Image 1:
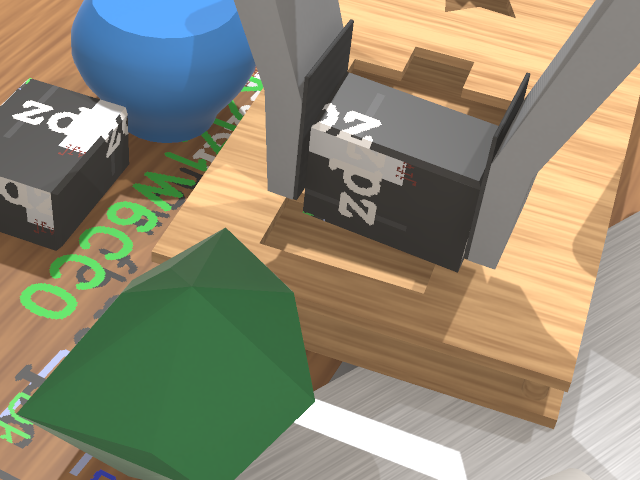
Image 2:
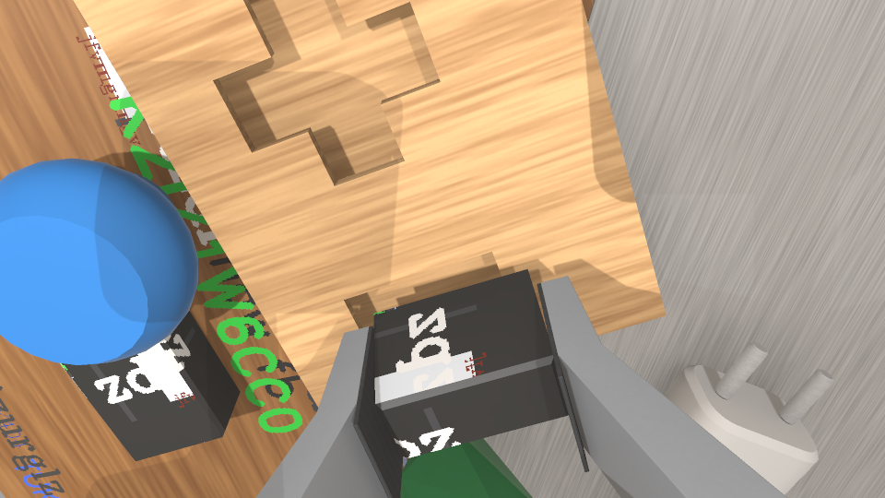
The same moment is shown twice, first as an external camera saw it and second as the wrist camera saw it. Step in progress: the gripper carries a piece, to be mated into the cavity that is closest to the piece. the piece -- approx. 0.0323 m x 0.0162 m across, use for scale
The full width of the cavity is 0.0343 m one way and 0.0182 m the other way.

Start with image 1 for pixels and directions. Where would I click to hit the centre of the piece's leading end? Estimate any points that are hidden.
(393, 216)
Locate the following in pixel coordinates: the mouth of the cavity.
(354, 239)
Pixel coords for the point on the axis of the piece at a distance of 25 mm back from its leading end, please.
(411, 128)
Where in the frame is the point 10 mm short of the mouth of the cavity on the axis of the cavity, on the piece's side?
(359, 202)
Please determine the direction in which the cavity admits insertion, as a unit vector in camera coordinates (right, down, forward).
[-0.09, 0.73, 0.68]
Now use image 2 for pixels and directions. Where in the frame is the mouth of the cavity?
(431, 309)
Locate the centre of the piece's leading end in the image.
(460, 316)
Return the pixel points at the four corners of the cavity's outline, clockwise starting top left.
(343, 300), (492, 251), (518, 318), (376, 362)
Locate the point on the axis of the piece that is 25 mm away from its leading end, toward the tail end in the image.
(475, 409)
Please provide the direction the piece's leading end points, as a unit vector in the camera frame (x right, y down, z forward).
[-0.09, -0.59, 0.81]
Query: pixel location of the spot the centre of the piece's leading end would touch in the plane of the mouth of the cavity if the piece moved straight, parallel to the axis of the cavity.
(459, 296)
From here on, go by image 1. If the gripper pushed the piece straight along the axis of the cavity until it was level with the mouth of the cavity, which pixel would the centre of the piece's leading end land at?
(388, 245)
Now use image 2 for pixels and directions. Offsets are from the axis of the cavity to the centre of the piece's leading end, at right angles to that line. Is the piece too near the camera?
Yes
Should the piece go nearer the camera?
No
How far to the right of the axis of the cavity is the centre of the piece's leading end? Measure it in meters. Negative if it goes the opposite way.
0.0061
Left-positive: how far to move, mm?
6.1 mm
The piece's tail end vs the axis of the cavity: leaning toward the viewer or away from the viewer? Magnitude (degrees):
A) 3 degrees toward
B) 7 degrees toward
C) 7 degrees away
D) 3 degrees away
C
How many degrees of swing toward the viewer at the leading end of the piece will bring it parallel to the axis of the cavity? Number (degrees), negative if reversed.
-7
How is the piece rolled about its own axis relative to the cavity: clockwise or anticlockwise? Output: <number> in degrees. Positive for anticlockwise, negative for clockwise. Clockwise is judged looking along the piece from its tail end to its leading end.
-4
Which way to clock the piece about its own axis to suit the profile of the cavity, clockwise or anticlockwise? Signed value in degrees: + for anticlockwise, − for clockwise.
4
